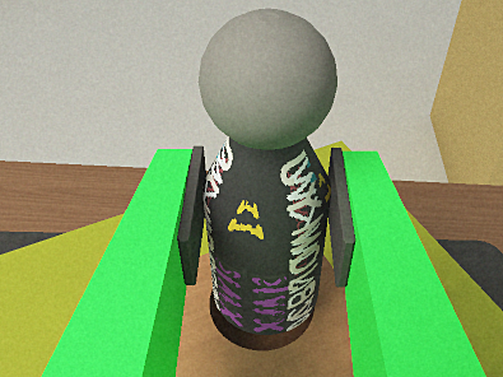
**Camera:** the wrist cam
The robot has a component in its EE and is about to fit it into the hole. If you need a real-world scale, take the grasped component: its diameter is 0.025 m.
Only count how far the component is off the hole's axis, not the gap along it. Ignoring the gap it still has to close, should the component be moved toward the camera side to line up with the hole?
Yes
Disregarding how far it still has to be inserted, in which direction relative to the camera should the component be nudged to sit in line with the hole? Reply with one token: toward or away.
toward
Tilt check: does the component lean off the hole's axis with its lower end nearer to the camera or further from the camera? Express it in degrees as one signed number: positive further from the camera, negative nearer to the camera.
0
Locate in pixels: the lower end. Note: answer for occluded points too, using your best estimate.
(265, 287)
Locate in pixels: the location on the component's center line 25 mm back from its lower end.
(266, 218)
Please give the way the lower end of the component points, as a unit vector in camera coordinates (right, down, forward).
[0.00, 0.74, 0.67]
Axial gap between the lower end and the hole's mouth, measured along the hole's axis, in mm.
2.9 mm
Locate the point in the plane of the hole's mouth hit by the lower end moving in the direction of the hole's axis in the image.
(265, 294)
